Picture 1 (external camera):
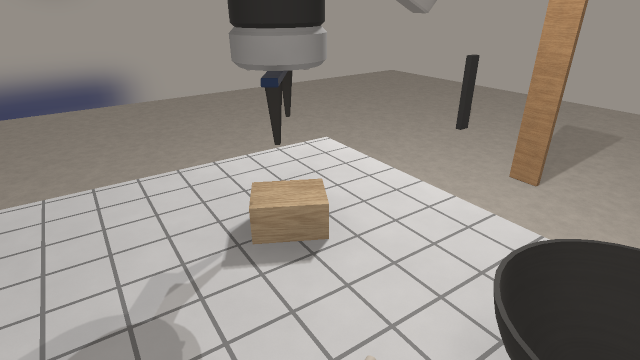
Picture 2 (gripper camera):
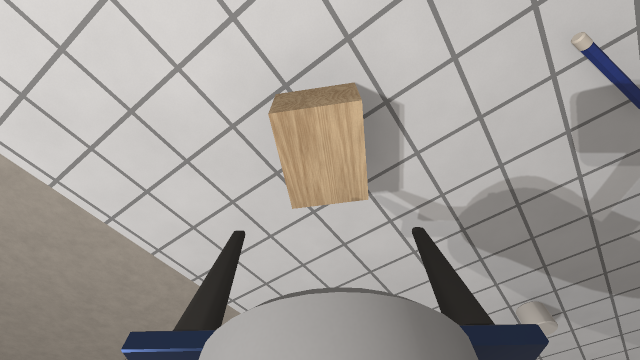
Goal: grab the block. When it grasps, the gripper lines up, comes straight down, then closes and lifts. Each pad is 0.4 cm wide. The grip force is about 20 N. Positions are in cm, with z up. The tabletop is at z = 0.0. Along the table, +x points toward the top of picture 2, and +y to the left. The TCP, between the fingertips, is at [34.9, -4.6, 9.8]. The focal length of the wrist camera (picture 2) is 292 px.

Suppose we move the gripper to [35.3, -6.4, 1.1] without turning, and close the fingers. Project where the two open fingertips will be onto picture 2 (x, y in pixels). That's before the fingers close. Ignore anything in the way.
[296, 139] and [404, 138]

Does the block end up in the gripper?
No

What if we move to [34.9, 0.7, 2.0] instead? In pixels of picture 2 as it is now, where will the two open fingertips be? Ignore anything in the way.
[190, 151] and [301, 149]

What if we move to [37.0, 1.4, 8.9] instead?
[102, 184] and [275, 181]

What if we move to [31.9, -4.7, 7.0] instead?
[264, 237] and [392, 234]

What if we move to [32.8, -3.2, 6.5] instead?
[238, 220] and [367, 217]
